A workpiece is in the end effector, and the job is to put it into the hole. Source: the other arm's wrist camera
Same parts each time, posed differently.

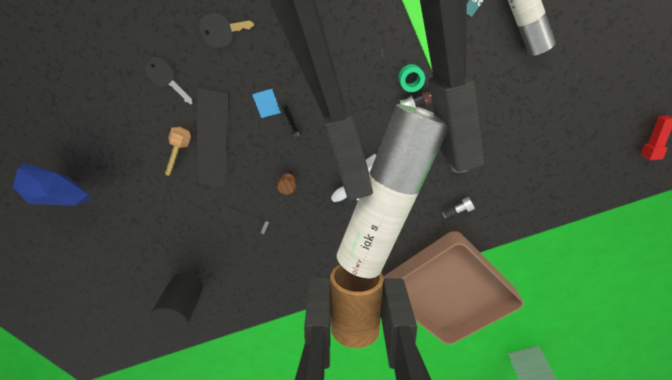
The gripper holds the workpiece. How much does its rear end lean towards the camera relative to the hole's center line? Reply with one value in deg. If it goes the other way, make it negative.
-3
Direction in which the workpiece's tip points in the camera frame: [-0.32, 0.86, 0.39]

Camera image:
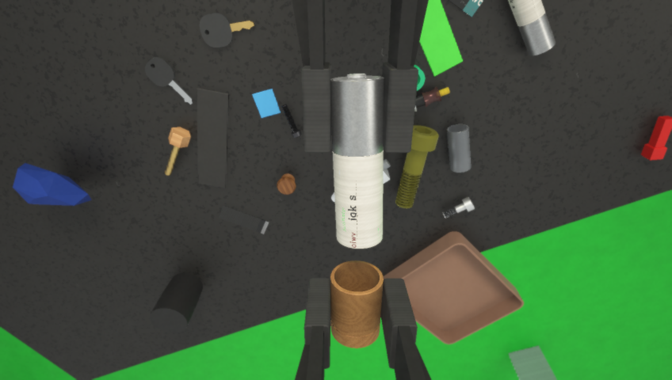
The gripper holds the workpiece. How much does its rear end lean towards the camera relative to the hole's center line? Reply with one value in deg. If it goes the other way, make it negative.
-3
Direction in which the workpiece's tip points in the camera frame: [0.04, 0.92, 0.38]

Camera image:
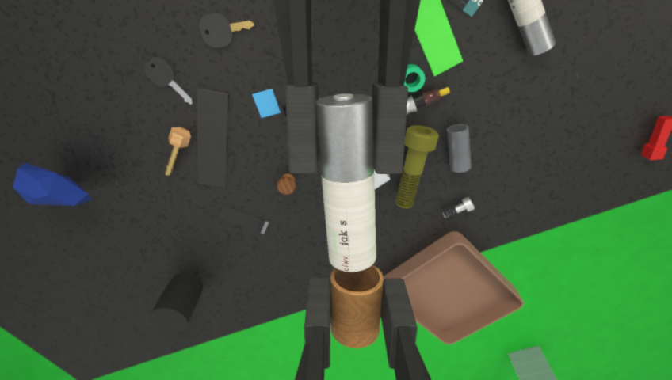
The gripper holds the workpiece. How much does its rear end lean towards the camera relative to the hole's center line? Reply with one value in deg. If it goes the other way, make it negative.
0
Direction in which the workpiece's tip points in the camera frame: [0.07, 0.90, 0.43]

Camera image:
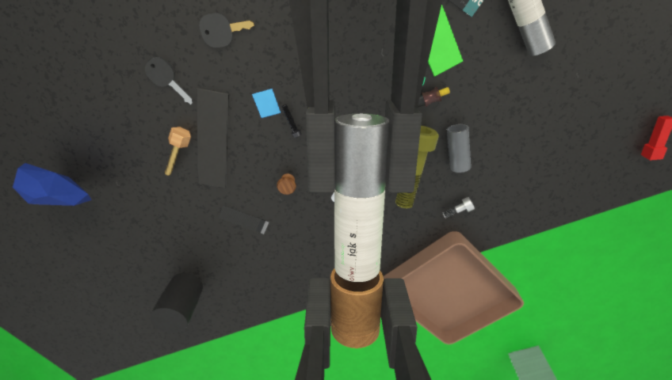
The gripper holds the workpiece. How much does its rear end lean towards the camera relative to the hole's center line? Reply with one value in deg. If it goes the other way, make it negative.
0
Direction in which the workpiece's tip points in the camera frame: [0.00, 0.90, 0.43]

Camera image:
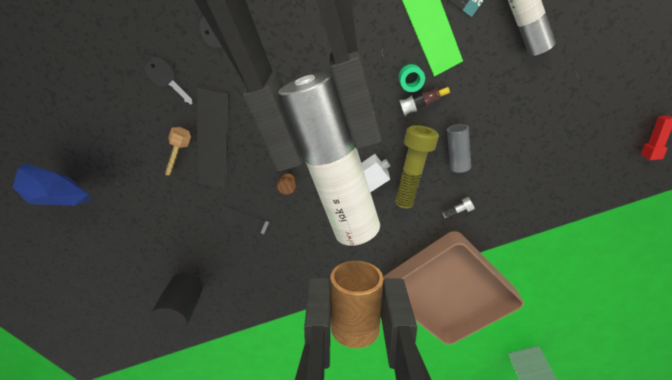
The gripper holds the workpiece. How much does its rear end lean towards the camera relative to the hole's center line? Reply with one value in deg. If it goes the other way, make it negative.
8
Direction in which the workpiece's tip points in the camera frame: [0.30, 0.81, 0.51]

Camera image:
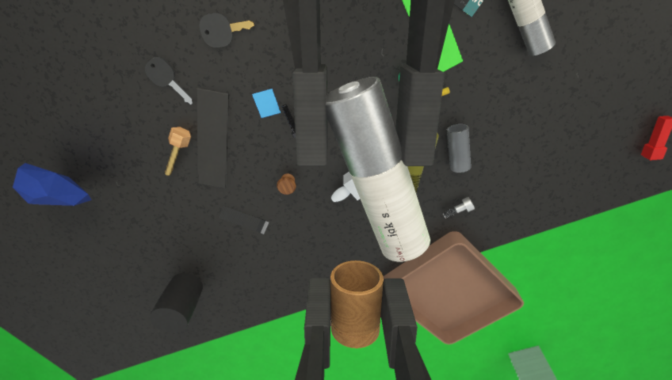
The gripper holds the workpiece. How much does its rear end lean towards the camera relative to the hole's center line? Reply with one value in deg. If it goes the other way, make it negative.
7
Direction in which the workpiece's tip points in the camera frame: [0.36, 0.81, 0.46]

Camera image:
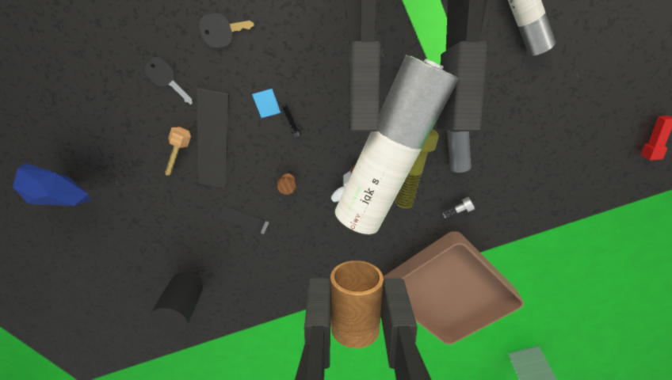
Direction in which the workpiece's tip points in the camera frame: [-0.37, 0.83, 0.42]

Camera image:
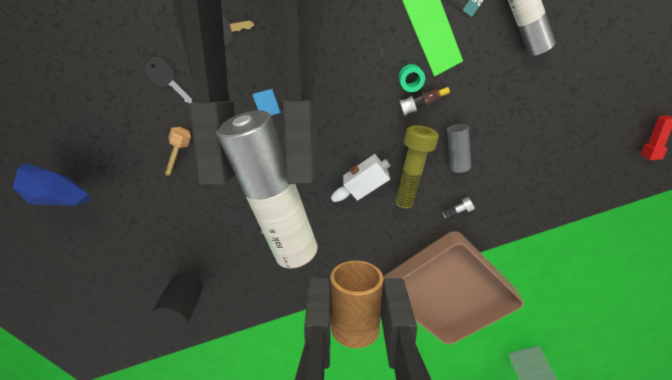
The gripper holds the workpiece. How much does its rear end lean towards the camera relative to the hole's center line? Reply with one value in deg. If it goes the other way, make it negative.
11
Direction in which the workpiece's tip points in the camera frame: [0.22, 0.78, 0.58]
